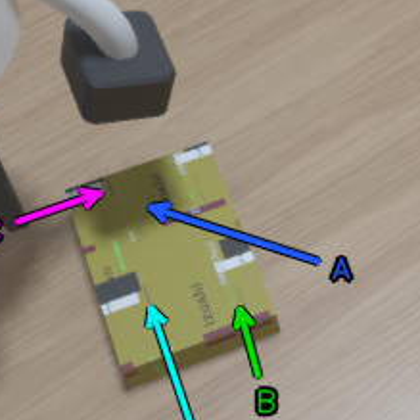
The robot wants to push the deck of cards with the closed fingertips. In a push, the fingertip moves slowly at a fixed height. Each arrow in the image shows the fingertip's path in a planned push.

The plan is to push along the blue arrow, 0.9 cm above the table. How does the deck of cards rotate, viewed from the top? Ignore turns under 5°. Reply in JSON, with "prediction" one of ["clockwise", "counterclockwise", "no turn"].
{"prediction": "counterclockwise"}

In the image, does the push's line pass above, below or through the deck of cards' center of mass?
Above it

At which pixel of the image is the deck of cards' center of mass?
(171, 260)

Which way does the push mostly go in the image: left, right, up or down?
left

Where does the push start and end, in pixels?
From (317, 261) to (151, 207)
